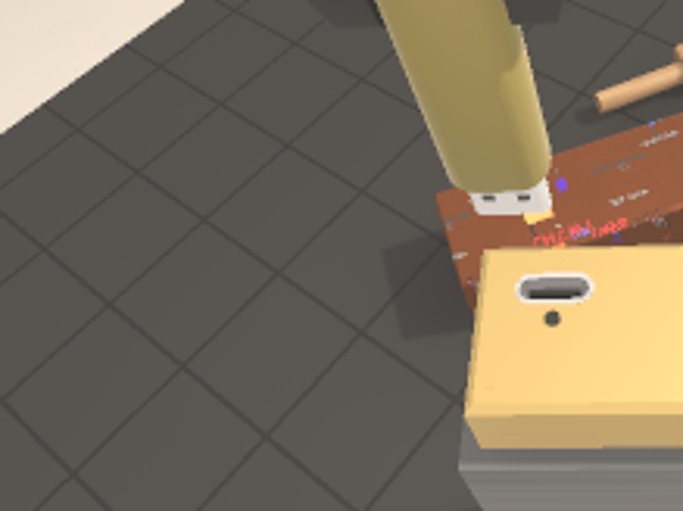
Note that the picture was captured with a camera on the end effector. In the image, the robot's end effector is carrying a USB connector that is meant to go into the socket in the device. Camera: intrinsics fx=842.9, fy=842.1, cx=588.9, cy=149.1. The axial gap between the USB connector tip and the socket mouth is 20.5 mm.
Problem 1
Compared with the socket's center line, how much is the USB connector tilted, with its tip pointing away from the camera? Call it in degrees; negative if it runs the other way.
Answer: -1
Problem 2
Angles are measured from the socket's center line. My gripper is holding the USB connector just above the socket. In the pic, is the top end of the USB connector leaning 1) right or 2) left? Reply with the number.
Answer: 2
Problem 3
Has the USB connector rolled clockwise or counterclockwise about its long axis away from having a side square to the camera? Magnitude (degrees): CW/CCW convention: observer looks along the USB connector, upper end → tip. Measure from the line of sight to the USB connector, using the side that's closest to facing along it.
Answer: Clockwise, 21 degrees
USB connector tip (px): [513, 205]
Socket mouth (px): [554, 288]
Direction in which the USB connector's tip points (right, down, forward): [0.12, 0.62, 0.78]
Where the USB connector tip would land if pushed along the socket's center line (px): [538, 299]
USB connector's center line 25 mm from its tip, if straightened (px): [468, 34]
